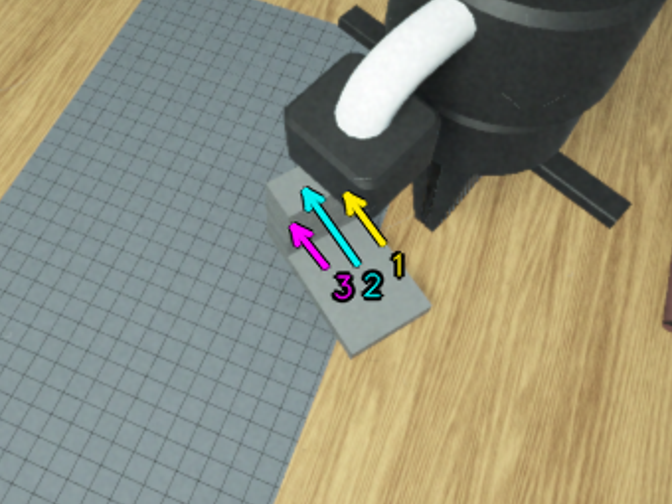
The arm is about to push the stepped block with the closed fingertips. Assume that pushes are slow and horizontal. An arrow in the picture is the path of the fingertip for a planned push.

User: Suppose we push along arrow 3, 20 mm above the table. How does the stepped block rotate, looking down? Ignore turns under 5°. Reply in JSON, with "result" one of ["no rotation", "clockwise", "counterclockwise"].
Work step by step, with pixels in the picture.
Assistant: The push goes from [325, 266] to [293, 226].
In the picture, it goes mostly up.
The center of mass is at [330, 229].
The push's line passes left of the center of mass.
Pushing up, left of the center of mass, turns it clockwise.
Answer: {"result": "clockwise"}
